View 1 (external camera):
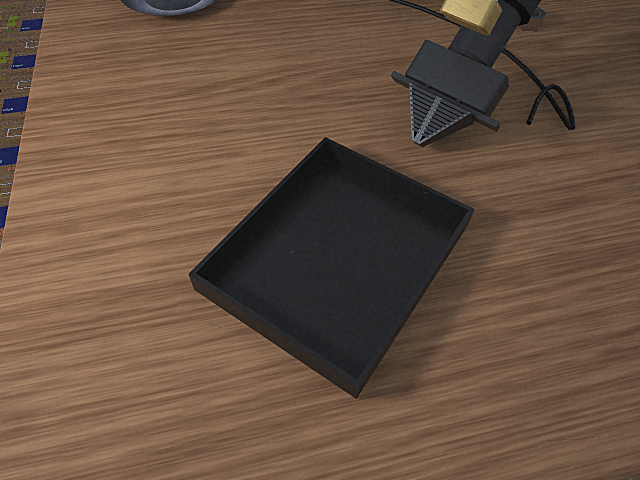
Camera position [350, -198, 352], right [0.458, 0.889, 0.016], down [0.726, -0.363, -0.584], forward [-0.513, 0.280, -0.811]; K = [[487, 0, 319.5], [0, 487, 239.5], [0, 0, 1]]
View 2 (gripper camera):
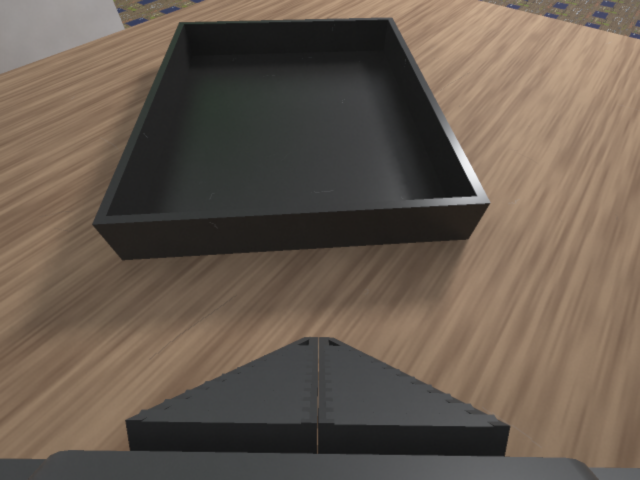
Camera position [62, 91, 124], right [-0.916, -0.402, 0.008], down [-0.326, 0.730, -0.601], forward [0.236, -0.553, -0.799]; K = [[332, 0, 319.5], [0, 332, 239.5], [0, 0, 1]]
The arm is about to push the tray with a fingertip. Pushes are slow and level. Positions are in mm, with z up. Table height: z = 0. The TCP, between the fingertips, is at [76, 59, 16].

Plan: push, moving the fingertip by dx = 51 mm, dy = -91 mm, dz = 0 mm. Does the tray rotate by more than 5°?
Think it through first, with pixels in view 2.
The push goes from [318, 356] to [299, 150].
In view 2, it goes mostly up.
The center of mass is at [292, 116]. Projected to the push's height, it's at [292, 101].
The push's line passes through the center of mass.
Pushing up, through the center of mass, slides it with almost no turn.
Answer: No.
